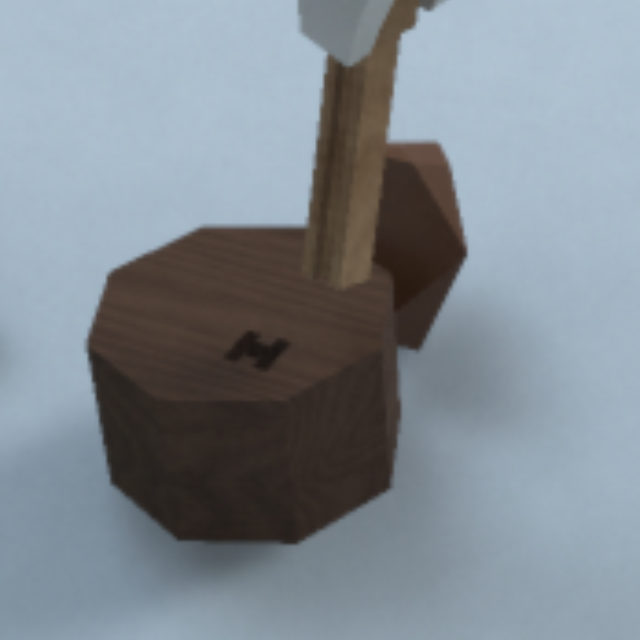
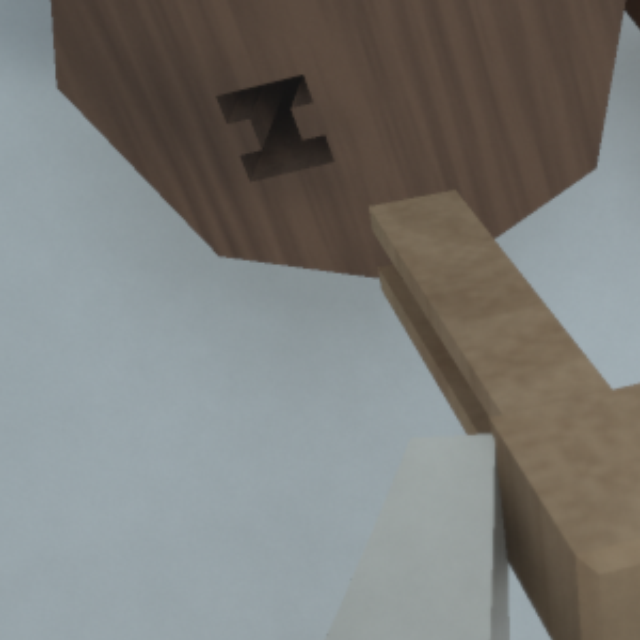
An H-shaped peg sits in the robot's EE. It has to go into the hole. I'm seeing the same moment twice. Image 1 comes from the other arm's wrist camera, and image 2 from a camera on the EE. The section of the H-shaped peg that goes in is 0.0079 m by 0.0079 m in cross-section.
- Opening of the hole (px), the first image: [256, 350]
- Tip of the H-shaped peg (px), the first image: [335, 278]
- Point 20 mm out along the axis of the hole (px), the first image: [245, 249]
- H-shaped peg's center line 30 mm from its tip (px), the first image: [357, 98]
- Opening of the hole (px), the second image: [276, 129]
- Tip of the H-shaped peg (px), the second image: [417, 239]
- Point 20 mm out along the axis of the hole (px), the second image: [240, 225]
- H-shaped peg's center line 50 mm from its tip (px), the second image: [615, 530]
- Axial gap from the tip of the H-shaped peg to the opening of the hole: 9.6 mm
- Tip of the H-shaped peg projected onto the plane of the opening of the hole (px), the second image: [424, 194]
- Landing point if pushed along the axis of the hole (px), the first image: [339, 325]
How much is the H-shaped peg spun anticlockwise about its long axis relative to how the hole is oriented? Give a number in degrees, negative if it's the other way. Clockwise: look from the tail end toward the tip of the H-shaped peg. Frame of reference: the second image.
-10
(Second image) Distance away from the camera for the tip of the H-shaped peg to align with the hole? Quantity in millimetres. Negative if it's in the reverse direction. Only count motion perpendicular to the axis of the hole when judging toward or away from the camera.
-1.6
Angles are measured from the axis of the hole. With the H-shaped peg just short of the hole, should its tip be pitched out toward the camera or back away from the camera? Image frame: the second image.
Out toward the camera
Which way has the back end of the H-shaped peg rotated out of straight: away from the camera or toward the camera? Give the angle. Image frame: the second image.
Toward the camera, 9°
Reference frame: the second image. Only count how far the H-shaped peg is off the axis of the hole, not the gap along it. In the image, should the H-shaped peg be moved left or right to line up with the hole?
Left
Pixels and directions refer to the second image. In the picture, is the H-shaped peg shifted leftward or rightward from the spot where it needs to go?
It's shifted rightward.
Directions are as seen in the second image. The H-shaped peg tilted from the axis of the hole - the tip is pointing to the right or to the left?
Left
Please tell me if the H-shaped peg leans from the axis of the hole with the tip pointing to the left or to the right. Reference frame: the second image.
Left
